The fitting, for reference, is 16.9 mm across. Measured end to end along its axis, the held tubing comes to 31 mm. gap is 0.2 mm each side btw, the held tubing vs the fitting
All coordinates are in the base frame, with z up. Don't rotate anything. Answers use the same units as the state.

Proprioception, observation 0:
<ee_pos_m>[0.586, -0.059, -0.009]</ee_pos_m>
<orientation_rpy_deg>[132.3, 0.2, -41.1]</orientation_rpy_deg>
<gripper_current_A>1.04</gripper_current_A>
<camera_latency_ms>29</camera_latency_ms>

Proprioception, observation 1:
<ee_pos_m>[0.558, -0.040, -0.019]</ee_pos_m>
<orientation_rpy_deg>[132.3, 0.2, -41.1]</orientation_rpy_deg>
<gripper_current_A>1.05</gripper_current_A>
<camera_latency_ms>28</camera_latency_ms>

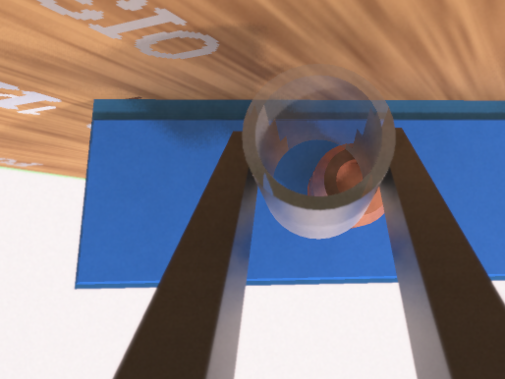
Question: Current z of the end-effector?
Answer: -0.019 m
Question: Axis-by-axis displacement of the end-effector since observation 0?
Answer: [-0.028, 0.019, -0.010]
